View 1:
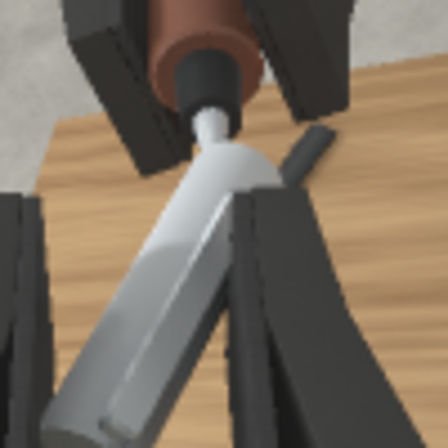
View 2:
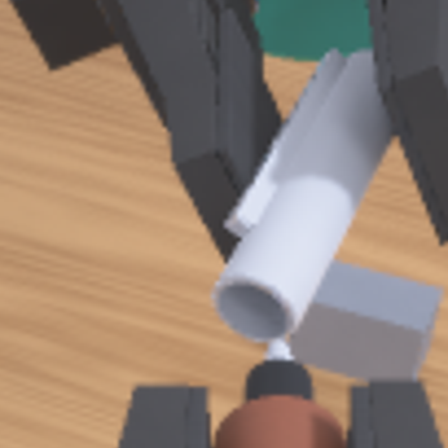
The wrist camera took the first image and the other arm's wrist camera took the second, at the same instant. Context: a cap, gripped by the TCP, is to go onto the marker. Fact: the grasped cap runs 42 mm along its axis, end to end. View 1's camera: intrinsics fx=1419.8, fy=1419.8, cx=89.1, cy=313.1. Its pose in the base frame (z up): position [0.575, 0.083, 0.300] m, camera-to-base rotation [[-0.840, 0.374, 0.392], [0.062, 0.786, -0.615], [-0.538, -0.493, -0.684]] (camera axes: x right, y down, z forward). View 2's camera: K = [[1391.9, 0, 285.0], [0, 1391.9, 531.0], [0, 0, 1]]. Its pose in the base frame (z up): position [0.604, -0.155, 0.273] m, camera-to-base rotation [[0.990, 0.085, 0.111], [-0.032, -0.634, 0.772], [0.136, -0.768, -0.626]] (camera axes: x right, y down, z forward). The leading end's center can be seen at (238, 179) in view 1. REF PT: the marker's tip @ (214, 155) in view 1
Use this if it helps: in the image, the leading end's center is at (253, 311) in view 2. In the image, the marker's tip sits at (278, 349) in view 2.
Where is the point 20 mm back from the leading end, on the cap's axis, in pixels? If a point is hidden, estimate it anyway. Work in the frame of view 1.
(169, 304)
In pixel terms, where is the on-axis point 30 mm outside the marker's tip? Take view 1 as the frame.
(230, 356)
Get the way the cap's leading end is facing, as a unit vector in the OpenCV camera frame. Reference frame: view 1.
[0.41, -0.67, 0.62]
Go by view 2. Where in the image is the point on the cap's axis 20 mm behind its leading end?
(316, 195)
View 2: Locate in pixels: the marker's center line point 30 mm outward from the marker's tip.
(275, 193)
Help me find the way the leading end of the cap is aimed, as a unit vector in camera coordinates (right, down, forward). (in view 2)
[-0.36, 0.77, -0.53]
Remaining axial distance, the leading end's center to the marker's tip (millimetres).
6 mm
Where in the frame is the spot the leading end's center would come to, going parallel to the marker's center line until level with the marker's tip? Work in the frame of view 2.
(253, 345)
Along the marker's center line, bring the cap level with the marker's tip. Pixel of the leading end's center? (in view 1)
(235, 144)
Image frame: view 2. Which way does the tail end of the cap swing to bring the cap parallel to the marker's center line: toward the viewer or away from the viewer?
away
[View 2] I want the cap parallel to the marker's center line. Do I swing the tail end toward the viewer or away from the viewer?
away
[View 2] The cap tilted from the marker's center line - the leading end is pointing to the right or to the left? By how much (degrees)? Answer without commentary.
left, 22°
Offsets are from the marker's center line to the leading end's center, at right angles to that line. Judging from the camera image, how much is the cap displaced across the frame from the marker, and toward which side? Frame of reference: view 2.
3 mm toward the left
